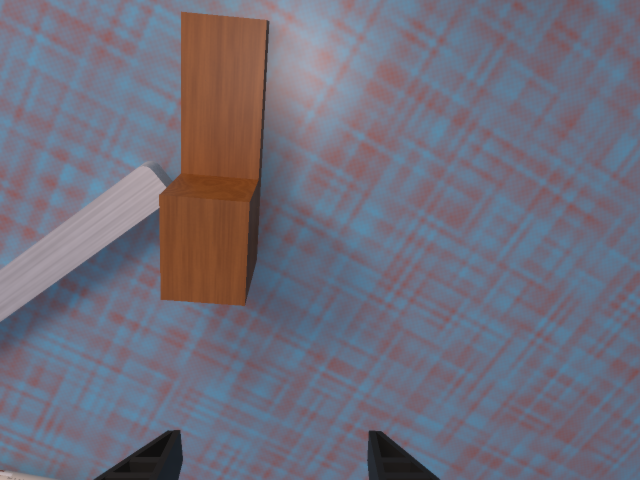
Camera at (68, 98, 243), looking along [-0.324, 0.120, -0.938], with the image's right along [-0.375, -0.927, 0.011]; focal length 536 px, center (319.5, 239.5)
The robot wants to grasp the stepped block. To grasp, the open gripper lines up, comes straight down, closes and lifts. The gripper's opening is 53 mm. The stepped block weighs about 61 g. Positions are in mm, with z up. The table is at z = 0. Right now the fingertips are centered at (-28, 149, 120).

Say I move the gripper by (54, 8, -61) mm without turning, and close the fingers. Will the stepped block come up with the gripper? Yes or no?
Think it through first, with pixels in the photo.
Open fingertips: (133, 220) and (280, 221)
Their height above the table: 59 mm
Way in: clear.
Between the pads: nothing. They close 10 mm short of it.
Answer: No
